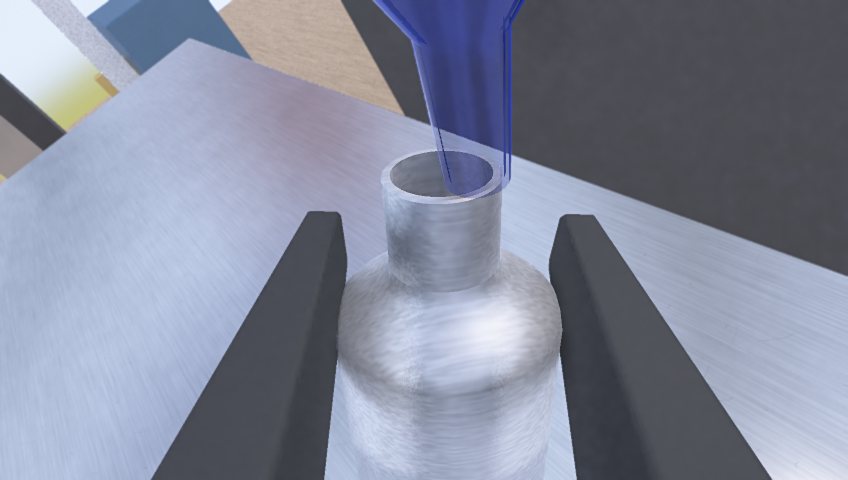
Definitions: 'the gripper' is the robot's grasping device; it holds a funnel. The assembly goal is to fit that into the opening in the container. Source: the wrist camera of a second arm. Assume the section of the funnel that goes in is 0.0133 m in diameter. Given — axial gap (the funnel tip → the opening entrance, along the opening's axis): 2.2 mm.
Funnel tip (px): (477, 177)
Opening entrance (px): (441, 172)
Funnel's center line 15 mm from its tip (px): (467, 93)
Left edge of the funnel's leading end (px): (444, 180)
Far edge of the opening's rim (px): (442, 150)
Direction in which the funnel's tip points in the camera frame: [0.16, 0.72, 0.67]
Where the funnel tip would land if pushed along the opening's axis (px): (477, 189)
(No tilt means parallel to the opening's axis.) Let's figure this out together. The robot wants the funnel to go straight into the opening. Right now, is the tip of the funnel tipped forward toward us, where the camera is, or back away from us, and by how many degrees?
Back away from us, 10 degrees.
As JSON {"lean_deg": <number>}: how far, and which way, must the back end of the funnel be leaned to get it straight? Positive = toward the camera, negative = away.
{"lean_deg": -10}
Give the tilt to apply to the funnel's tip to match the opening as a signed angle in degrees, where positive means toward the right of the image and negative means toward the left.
-6°
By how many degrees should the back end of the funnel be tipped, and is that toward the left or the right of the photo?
6°, toward the right.
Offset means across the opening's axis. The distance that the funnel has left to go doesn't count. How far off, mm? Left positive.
-6.1 mm
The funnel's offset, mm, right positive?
6.1 mm
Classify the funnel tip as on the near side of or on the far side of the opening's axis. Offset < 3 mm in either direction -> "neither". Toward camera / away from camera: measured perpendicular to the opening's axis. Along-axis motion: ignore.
Near side
